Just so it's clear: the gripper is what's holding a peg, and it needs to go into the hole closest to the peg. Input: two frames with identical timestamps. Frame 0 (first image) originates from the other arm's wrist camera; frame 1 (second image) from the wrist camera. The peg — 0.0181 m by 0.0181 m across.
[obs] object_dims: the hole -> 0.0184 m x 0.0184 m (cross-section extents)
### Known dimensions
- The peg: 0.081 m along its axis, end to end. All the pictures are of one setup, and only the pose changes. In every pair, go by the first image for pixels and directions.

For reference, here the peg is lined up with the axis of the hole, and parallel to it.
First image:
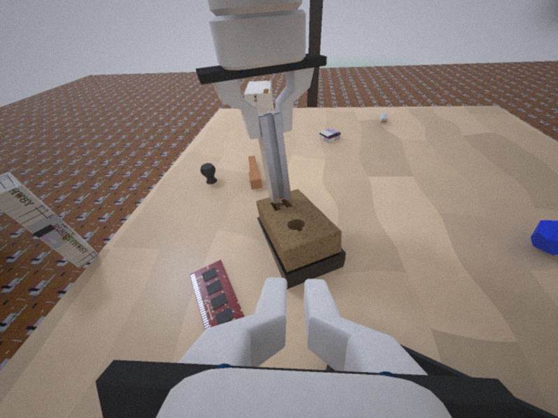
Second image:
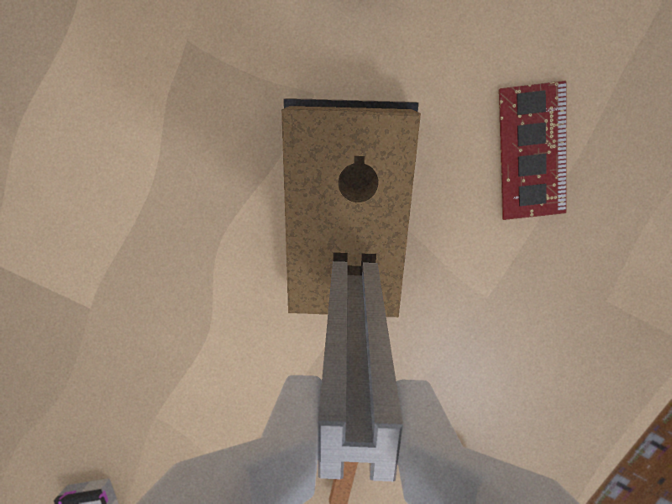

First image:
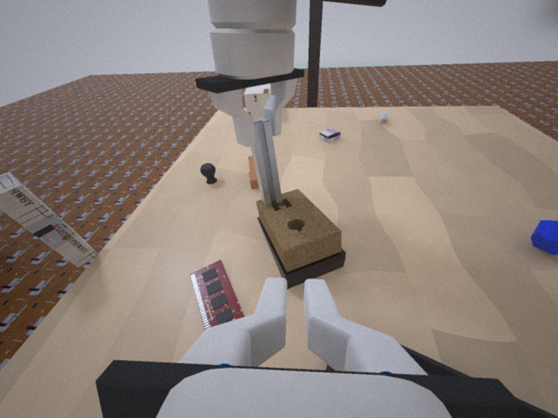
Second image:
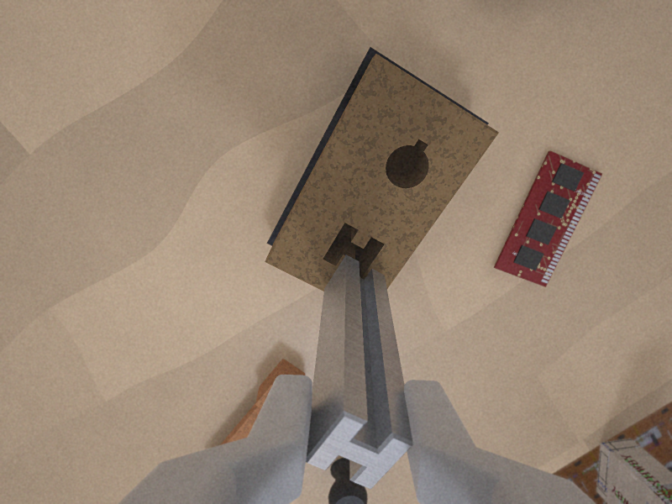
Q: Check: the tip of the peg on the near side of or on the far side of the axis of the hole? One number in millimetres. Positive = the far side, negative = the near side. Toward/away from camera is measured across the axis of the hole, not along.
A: +9
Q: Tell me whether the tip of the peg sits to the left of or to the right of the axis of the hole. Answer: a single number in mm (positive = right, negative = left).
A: -9
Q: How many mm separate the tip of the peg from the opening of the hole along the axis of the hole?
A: 2 mm
